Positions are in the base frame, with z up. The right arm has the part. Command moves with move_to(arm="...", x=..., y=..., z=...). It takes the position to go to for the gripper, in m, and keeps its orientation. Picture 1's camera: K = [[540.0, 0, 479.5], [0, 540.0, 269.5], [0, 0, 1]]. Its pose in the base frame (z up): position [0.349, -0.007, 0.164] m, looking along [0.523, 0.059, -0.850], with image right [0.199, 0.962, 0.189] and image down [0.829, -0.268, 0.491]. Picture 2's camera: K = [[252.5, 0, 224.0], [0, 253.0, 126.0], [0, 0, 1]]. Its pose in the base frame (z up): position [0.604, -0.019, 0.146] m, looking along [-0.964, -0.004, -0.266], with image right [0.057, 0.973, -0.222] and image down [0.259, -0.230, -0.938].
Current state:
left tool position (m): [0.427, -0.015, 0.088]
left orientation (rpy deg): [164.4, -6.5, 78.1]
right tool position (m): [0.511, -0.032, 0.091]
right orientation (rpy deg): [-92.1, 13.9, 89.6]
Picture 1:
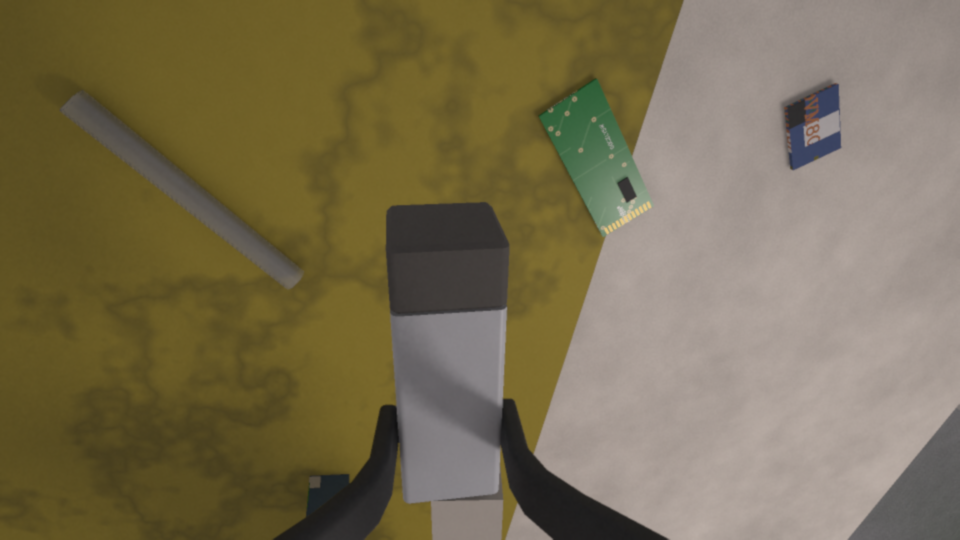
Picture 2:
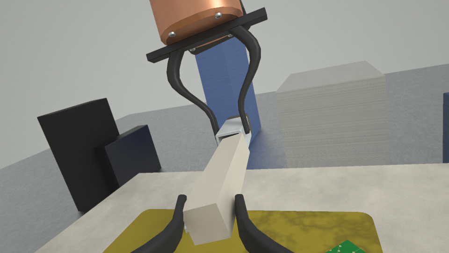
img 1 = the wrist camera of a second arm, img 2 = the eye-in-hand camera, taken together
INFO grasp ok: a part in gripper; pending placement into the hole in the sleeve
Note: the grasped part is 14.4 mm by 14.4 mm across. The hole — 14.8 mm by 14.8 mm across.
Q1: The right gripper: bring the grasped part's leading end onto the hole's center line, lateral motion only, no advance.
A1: move_to(arm="right", x=0.510, y=-0.036, z=0.091)

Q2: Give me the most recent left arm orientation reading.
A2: [164.4, -6.5, 78.1]
